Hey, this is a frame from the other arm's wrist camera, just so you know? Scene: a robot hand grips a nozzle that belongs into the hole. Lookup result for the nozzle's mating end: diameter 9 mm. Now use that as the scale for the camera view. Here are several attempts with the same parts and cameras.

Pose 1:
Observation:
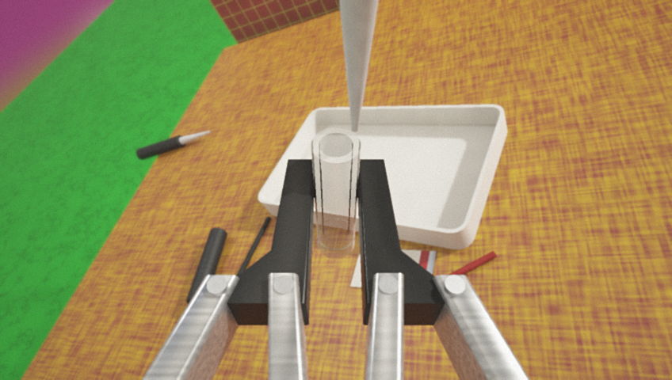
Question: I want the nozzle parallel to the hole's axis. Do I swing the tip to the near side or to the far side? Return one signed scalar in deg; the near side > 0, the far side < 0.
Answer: 0

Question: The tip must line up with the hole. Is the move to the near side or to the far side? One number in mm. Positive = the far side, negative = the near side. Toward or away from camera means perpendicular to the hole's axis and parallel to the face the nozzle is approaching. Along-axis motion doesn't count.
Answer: +1
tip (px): [354, 129]
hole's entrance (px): [336, 144]
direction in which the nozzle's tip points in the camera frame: [0.01, 0.63, 0.77]
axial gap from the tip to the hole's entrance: 7 mm

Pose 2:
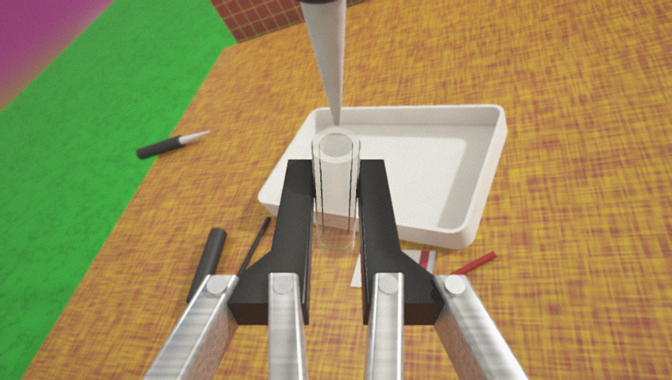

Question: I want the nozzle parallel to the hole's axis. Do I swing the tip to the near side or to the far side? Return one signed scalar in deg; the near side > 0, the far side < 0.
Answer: +13

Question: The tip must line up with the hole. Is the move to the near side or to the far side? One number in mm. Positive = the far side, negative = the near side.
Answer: -2
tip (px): [337, 123]
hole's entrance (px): [336, 144]
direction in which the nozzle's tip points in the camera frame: [0.07, 0.44, 0.89]
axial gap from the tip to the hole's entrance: 6 mm

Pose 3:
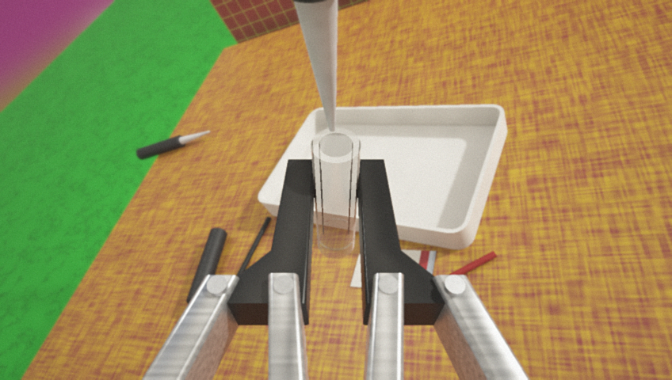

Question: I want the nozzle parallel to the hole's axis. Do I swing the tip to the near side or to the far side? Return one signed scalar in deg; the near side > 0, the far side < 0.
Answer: +7

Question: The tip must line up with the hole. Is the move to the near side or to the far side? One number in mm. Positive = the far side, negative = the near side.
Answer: -3
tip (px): [332, 129]
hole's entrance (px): [336, 144]
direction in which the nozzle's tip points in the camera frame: [0.07, 0.52, 0.85]
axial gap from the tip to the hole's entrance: 3 mm

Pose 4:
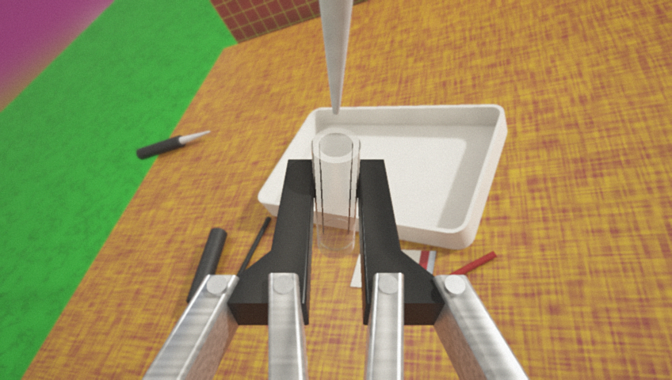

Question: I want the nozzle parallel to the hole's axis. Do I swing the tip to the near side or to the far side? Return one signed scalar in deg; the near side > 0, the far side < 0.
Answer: 0

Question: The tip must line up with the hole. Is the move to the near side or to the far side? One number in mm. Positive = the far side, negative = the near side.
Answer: 0
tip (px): [335, 112]
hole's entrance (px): [336, 144]
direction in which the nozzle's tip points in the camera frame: [0.00, 0.63, 0.78]
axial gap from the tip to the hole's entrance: 11 mm

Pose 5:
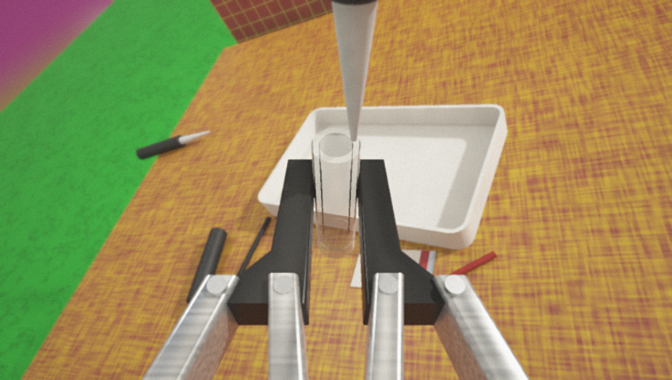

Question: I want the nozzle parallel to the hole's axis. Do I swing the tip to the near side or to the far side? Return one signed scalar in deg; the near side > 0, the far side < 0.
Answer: +6

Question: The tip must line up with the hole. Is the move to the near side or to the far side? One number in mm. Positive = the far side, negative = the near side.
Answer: +2
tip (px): [353, 138]
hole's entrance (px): [336, 144]
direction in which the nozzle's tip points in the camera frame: [0.03, 0.55, 0.84]
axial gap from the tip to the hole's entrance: 4 mm

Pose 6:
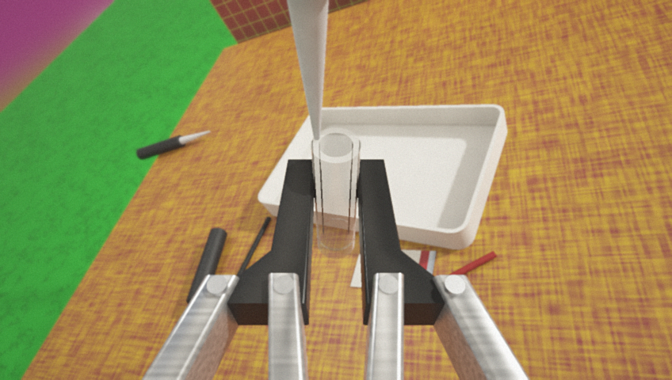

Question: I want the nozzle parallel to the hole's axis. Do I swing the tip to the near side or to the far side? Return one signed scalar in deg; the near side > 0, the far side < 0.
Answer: 0

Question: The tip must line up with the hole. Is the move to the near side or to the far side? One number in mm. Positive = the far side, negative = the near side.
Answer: -3
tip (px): [316, 137]
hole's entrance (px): [336, 144]
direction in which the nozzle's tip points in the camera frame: [0.01, 0.63, 0.78]
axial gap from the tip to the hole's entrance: 0 mm

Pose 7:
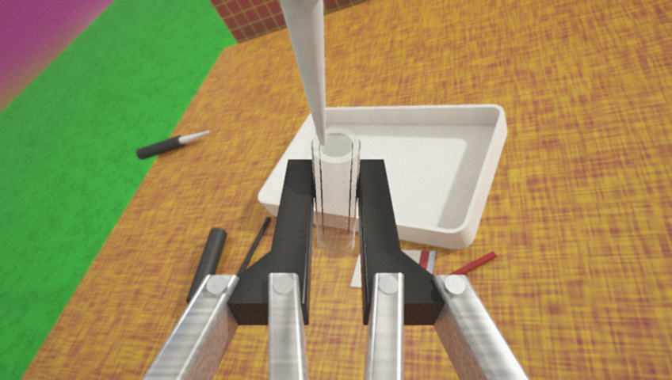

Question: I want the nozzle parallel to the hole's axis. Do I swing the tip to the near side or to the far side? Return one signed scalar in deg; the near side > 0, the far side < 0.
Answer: -1

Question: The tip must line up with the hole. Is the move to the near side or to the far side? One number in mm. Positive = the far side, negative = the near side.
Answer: +1
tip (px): [322, 143]
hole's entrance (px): [336, 144]
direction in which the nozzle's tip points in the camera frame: [0.08, 0.64, 0.76]
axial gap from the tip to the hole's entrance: 2 mm

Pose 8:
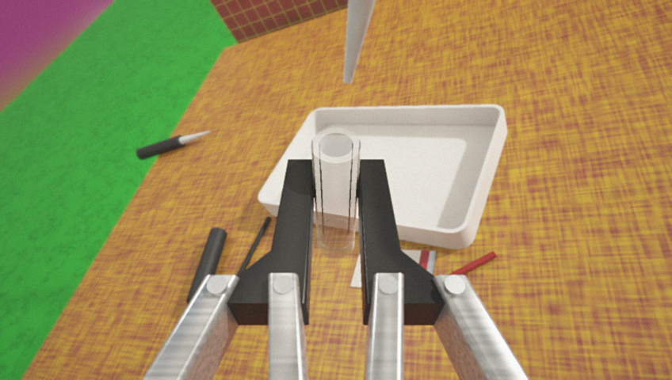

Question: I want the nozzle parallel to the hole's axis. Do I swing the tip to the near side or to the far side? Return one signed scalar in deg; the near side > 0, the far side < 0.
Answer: +1

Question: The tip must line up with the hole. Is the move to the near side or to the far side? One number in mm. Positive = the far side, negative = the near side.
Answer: +7
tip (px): [347, 81]
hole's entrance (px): [336, 144]
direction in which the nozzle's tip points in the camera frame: [-0.12, 0.61, 0.78]
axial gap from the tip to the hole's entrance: 26 mm
